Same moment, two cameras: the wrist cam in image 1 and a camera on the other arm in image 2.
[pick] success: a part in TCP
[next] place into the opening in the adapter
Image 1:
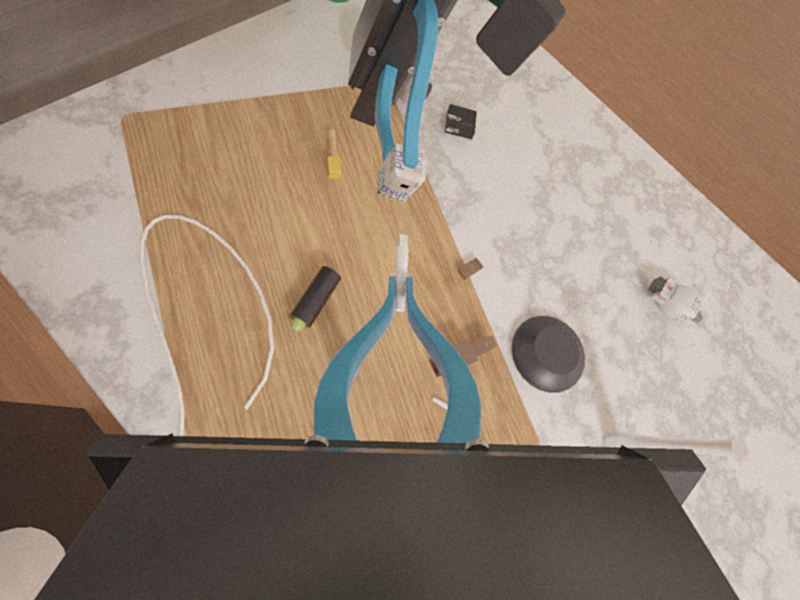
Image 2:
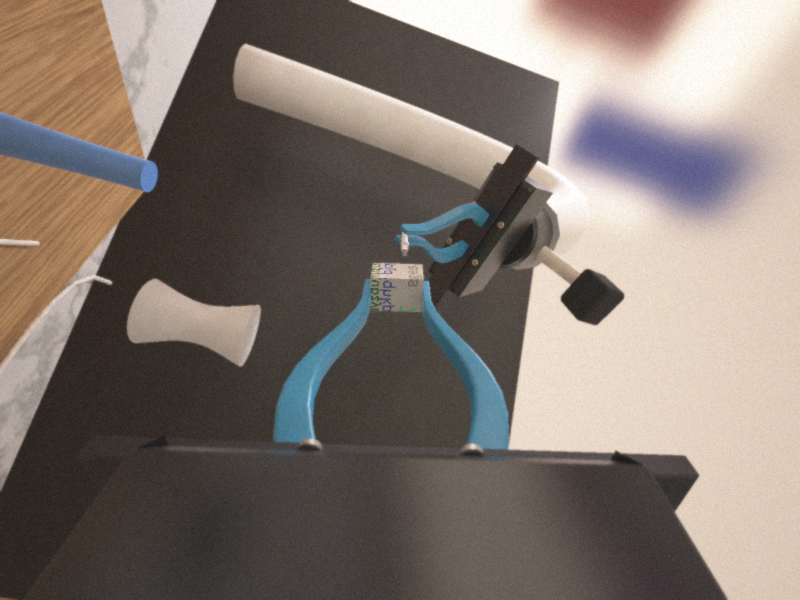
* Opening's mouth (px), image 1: [404, 186]
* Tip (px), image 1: [402, 236]
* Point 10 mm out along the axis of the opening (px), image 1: [403, 204]
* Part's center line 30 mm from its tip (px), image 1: [400, 297]
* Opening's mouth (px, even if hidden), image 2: [404, 276]
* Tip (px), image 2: [404, 252]
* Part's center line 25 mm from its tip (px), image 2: [404, 234]
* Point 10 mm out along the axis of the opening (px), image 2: [404, 267]
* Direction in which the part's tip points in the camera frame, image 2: [-0.01, 0.51, -0.86]
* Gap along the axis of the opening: 26.9 mm
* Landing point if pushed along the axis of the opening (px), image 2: [404, 276]
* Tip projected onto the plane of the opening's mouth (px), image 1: [404, 186]
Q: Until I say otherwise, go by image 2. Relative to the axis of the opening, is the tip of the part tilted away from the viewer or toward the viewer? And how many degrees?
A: 0°
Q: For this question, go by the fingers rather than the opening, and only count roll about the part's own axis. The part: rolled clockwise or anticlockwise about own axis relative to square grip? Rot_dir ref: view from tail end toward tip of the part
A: Clockwise
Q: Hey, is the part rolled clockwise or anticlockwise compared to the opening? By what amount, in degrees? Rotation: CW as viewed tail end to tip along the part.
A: Can't tell exactly from this view: probably between 5° clockwise and 27° anticlockwise. I'd look again from closer, or from another side.
